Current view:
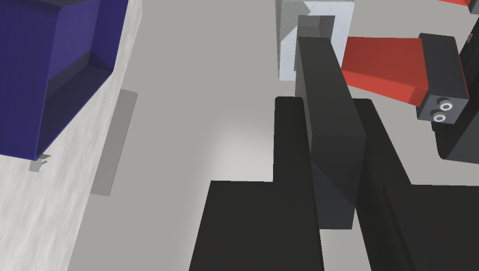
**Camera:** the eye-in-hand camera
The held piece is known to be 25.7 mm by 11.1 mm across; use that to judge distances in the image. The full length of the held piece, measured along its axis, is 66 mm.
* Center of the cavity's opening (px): [313, 45]
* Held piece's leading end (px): [311, 70]
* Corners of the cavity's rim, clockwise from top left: [298, 15], [335, 15], [325, 71], [293, 71]
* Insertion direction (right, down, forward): [-0.04, -0.77, 0.64]
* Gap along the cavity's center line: 11 mm
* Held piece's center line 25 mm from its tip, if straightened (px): [317, 124]

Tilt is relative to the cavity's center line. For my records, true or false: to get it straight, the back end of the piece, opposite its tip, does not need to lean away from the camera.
False

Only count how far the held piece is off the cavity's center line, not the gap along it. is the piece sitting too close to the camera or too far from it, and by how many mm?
too far from the camera, 2 mm

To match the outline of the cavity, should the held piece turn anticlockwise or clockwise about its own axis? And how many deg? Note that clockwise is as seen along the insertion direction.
0 deg
